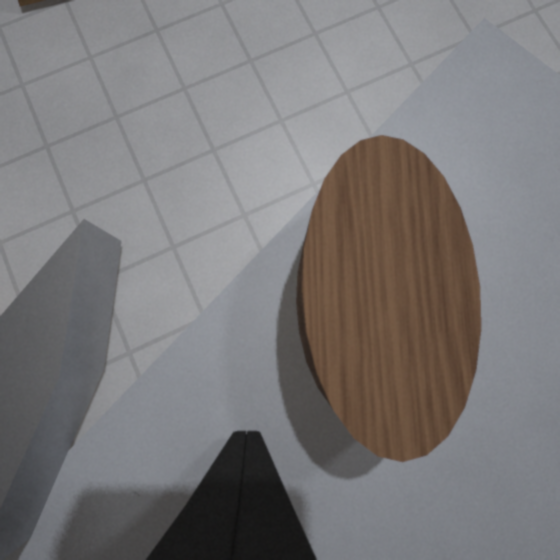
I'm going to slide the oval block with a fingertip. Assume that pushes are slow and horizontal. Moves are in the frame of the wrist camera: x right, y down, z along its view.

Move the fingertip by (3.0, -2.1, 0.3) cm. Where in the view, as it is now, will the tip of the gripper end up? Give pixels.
(345, 363)

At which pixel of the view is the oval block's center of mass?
(372, 295)

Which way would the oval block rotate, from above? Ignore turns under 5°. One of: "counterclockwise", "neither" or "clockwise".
counterclockwise

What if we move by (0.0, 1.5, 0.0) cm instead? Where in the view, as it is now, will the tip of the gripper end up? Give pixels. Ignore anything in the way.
(247, 484)

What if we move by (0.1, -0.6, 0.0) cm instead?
(251, 413)

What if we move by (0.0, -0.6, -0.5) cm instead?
(245, 419)

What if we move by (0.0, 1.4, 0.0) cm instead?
(247, 481)
